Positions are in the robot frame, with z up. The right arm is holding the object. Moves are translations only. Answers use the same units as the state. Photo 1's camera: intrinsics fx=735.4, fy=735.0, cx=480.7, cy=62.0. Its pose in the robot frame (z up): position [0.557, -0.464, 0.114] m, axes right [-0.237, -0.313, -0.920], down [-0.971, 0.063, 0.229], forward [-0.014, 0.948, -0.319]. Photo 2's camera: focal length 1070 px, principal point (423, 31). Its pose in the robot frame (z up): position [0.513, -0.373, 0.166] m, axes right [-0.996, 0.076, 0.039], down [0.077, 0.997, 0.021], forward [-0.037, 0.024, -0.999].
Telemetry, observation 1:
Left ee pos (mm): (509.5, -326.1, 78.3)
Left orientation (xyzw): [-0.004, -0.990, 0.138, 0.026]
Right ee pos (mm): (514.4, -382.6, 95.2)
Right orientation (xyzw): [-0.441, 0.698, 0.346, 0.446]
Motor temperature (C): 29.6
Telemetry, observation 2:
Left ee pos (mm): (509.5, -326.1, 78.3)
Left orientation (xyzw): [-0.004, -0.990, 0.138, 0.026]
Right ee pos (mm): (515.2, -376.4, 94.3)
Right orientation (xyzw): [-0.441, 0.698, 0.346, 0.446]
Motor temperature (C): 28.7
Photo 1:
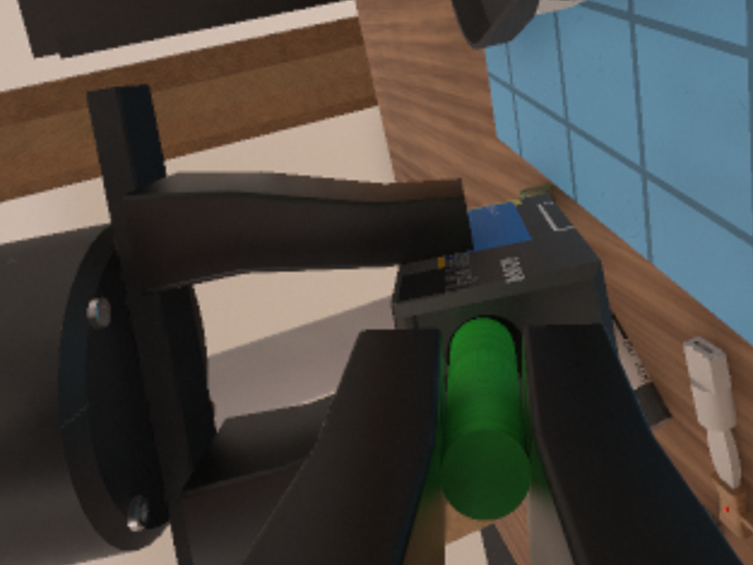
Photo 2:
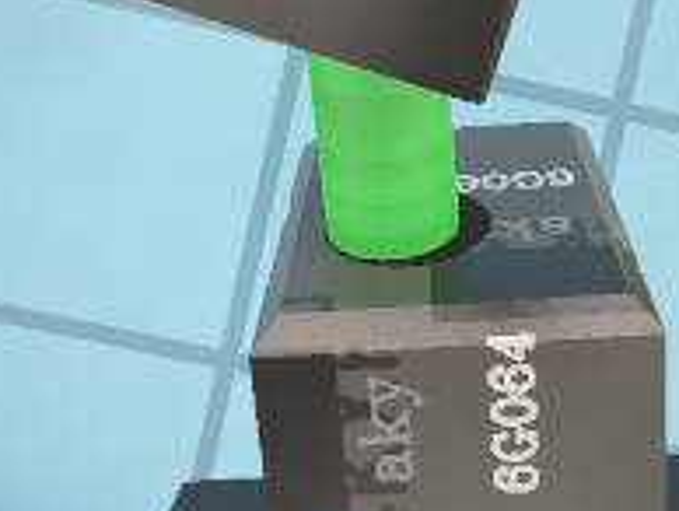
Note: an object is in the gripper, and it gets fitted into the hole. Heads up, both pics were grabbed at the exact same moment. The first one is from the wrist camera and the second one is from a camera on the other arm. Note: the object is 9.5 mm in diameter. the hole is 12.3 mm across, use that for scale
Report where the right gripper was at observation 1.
(514.4, -382.6, 95.2)
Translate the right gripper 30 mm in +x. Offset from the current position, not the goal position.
(30.0, 0.0, 0.0)
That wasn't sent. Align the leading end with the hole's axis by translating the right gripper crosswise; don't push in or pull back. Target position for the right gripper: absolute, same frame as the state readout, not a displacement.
(514.2, -376.5, 93.8)
